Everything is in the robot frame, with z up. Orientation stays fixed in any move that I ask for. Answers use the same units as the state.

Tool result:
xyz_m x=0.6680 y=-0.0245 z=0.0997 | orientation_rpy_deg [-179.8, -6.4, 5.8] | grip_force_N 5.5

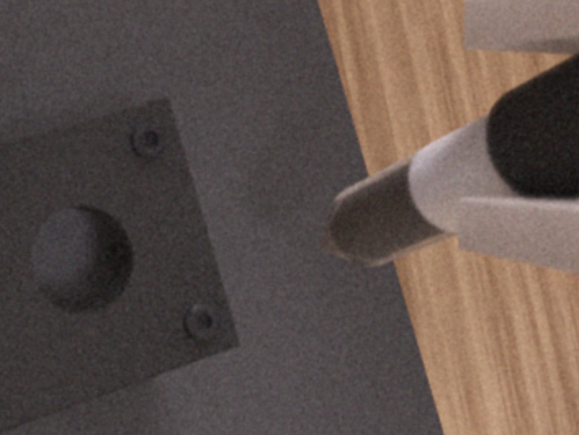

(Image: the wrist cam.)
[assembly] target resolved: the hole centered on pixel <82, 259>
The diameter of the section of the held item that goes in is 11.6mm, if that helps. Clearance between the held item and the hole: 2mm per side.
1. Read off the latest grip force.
5.5 N

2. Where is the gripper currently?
x=0.6680 y=-0.0245 z=0.0997
